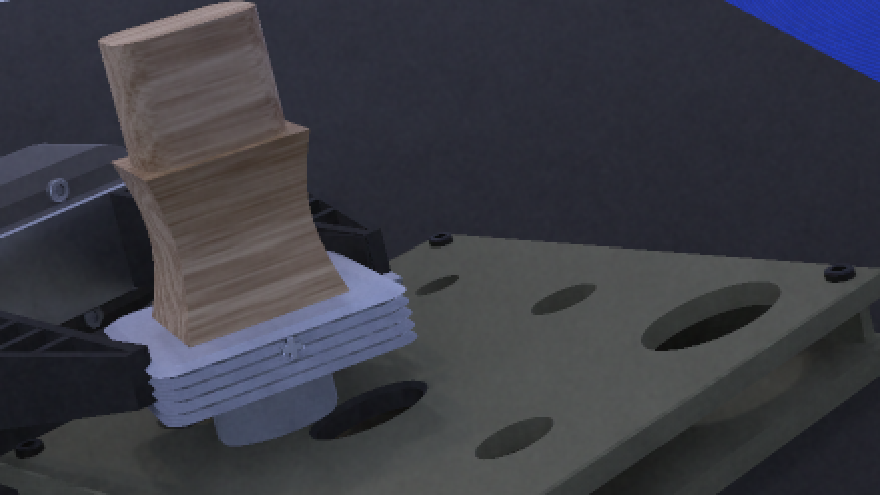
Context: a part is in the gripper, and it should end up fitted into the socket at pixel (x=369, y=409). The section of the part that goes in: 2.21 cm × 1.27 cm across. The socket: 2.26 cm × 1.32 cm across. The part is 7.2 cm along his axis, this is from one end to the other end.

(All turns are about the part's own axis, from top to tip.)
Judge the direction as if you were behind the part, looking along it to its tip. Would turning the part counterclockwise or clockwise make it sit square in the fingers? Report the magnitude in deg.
counterclockwise, 22°
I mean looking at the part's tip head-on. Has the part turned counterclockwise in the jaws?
yes
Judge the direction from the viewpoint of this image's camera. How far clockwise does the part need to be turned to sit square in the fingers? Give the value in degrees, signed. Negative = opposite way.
-22
